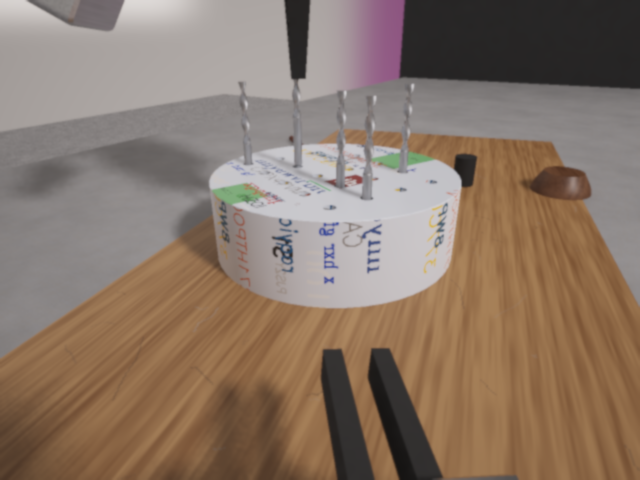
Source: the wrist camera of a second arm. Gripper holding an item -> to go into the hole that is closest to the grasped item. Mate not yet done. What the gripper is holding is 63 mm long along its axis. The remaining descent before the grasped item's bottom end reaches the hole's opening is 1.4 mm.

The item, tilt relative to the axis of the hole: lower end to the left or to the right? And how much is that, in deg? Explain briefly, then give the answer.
Lower end at (298, 164)
30 mm back along its center line: (296, 113)
If it were straight, that would be at (296, 112)
The difference has a component of 0.0 px to the left
At about 1.78 px/mm, that's 0.0 / 1.78 = 0.0 mm
Its top leans asin(0.0 / 30) = 0° that way
=> 0°
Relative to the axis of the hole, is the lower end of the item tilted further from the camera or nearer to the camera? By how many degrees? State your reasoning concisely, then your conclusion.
If it were straight, the item would be seen about 74° from end-on
It's seen about 71° from end-on
Its top leans 74 - 71 = 3° nearer to the camera, so its lower end points further from the camera
=> Further, 3°
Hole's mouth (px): (297, 166)
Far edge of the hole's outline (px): (297, 164)
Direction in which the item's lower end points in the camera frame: [0.01, 0.88, 0.48]
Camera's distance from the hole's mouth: 26.5 cm
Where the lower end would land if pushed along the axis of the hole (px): (298, 167)
